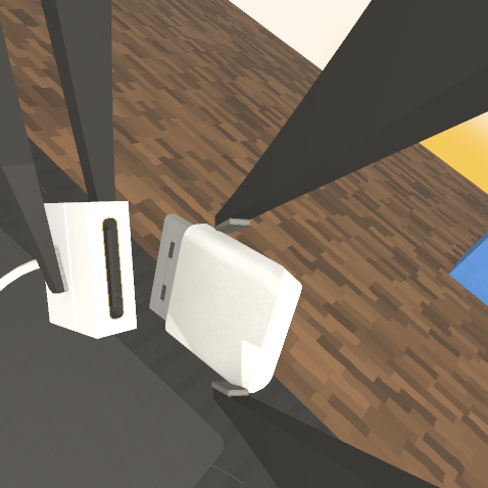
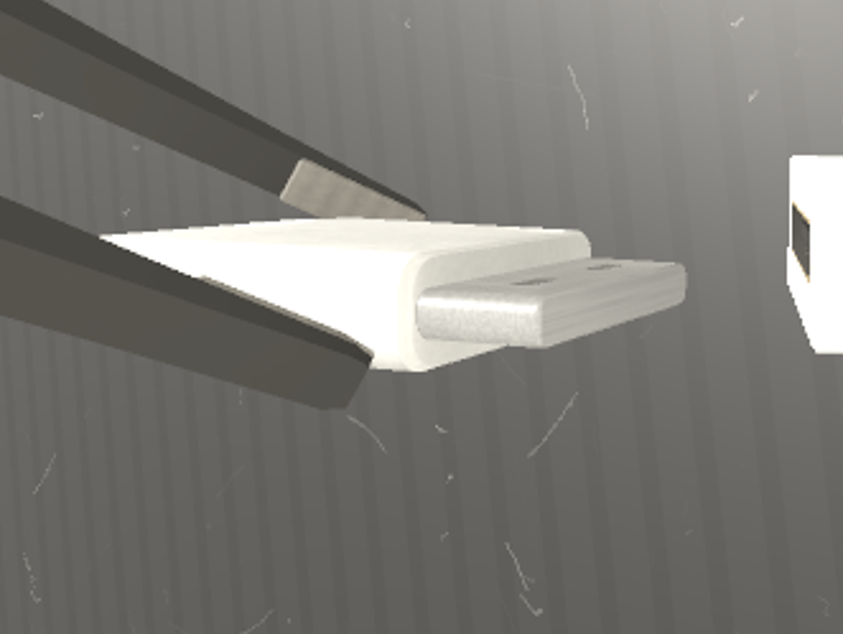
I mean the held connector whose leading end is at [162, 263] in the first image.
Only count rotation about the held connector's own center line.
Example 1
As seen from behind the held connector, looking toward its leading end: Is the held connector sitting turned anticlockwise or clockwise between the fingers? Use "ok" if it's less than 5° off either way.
Anticlockwise
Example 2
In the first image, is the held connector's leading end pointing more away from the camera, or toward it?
Away
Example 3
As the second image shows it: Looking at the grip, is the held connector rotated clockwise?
Yes
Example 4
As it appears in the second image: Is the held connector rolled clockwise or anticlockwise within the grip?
Clockwise
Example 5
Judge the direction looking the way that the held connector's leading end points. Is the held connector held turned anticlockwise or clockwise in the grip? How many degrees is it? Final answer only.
12.8° anticlockwise
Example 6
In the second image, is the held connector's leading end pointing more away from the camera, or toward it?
Toward
